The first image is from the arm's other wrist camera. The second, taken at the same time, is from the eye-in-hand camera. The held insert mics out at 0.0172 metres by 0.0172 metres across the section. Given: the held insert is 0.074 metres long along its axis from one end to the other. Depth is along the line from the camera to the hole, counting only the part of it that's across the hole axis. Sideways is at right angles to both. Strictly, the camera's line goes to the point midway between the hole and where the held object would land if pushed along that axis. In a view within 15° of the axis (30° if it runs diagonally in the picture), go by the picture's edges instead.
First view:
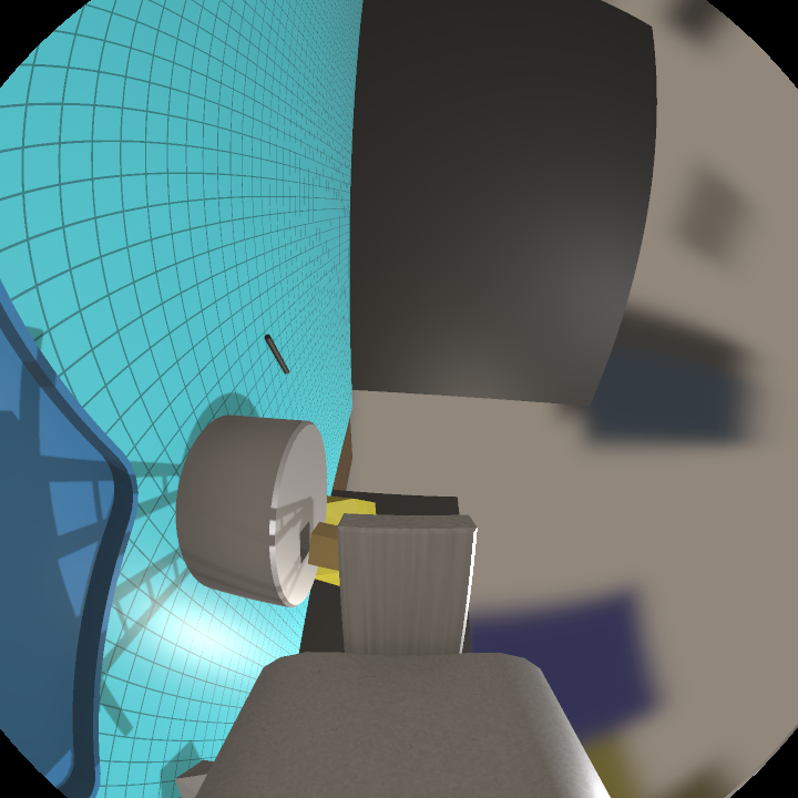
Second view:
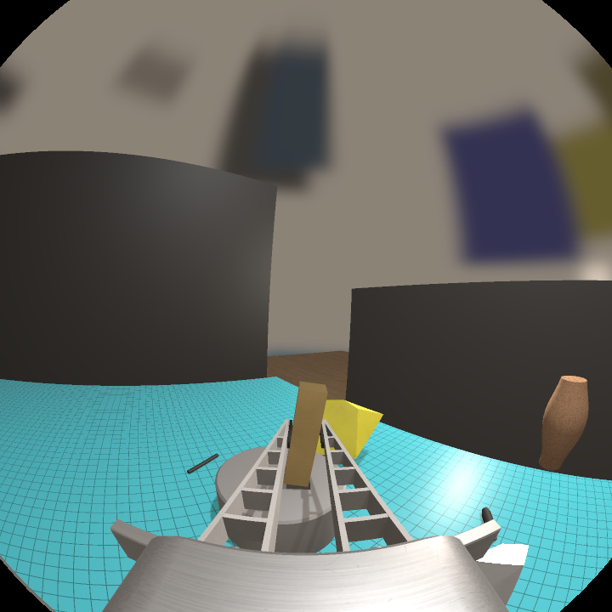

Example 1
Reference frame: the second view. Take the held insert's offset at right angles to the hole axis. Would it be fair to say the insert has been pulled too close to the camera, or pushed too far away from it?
pulled
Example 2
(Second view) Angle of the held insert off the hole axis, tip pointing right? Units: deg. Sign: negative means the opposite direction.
-7
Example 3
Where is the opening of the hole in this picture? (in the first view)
(305, 541)
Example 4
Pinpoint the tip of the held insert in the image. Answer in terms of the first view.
(313, 542)
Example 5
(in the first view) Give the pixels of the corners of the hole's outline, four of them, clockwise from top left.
(309, 520), (309, 549), (300, 564), (299, 532)
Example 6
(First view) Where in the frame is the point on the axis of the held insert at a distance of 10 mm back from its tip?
(332, 546)
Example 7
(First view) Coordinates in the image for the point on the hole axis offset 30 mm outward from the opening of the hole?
(362, 548)
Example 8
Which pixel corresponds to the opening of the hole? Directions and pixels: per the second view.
(297, 481)
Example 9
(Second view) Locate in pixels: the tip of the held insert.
(296, 478)
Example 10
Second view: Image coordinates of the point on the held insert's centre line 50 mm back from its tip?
(307, 420)
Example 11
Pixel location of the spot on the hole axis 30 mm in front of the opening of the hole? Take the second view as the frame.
(299, 449)
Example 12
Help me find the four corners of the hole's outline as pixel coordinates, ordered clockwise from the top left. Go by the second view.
(286, 474), (309, 475), (310, 489), (284, 488)
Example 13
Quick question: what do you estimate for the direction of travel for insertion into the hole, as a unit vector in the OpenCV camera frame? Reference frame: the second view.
[-0.04, 1.00, 0.00]
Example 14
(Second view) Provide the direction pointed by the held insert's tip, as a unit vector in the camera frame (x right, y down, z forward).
[-0.16, 0.99, 0.00]
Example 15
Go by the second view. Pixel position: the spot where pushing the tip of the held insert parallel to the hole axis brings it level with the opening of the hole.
(295, 483)
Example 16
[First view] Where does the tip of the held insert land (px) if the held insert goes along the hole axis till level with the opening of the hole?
(304, 541)
